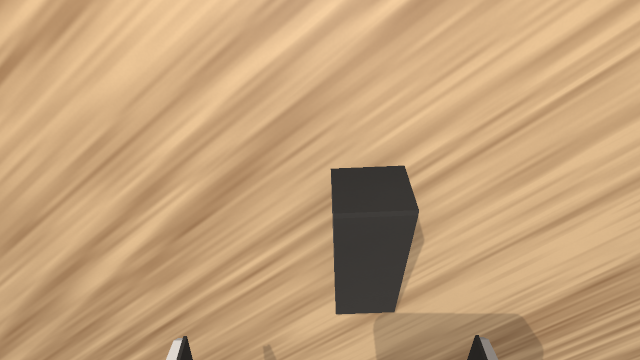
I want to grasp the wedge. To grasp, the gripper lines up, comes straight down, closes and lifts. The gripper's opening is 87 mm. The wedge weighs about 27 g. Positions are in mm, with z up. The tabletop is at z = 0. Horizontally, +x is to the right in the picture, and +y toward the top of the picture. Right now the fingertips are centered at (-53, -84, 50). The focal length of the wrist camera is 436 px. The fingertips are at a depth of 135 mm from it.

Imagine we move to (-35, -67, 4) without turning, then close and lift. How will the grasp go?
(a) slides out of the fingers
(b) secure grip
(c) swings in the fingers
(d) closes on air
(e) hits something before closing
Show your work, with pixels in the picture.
Open fingertips: (260, 212) and (490, 213)
Their height above the table: 4 mm
Way in: clear.
The fingers overlap it by 20 mm from their tips.
Width at the pads: 26 mm
Once gripped, the pads press on it head-on.
Weight: about 27 g
Center of mass: (368, 242), 10 mm horizontally from the middle of where it's gripped
The pads can hold that.
Answer: b

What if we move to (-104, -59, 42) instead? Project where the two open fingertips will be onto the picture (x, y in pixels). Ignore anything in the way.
(7, 276) and (307, 276)
